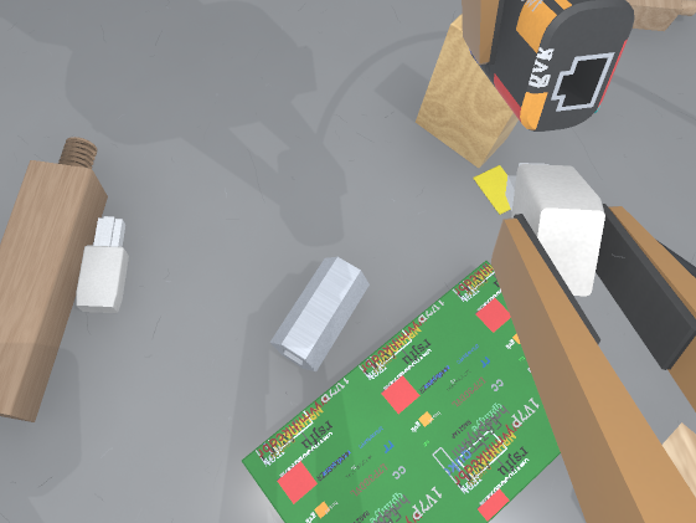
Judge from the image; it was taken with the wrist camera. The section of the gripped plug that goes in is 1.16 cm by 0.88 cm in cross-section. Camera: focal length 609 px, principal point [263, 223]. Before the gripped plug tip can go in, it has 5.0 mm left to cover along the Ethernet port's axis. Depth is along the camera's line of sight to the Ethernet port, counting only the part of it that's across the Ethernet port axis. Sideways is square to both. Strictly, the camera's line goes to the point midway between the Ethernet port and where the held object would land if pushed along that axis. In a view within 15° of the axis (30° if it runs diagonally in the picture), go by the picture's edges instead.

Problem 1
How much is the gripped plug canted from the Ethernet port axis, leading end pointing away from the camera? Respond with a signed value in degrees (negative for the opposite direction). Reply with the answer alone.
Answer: +33

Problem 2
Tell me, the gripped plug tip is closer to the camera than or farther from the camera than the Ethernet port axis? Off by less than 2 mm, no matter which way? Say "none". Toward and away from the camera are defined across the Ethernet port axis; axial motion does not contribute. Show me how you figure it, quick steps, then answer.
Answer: Leading end at [530, 186], Ethernet port at [584, 82]
Gap along the axis ≈ 5.0 mm
Pushed straight in, it lands at [521, 173]
Its miss has a component of 39.2 px farther from the camera
Scale that way ≈ 2.87 px/mm
Offset = 39.2 / 2.87 = 13.7 mm
Answer: Farther

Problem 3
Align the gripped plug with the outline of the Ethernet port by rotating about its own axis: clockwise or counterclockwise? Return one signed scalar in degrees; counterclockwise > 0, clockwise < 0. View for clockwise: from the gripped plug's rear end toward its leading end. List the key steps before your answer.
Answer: Across its leading end, its midline runs from [511, 185] to [549, 187]
Matched to the Ethernet port, that would run from [511, 185] to [549, 187]
So it's rolled about 0°
Answer: 0

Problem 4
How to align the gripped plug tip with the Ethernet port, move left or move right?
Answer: Right
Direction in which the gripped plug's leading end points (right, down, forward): [0.25, -0.33, 0.91]
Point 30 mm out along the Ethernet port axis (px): [664, 168]
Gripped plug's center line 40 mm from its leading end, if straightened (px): [618, 318]
